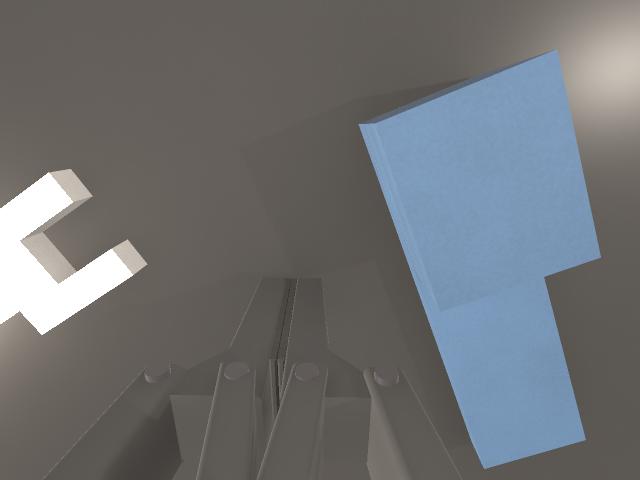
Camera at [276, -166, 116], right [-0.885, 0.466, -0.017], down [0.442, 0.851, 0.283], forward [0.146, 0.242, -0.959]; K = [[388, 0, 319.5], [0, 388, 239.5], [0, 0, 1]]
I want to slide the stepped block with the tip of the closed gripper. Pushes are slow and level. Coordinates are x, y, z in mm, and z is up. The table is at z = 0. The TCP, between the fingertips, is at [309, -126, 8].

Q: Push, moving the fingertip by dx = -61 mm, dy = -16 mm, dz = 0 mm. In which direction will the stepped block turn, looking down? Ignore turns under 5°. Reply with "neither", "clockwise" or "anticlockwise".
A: clockwise

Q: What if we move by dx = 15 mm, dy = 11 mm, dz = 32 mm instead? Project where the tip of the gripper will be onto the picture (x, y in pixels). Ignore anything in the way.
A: [247, 426]

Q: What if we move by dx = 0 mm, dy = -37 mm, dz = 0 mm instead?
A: [227, 194]

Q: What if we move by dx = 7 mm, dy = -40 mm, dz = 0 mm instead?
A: [201, 198]

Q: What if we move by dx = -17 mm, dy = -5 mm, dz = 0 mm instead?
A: [335, 264]
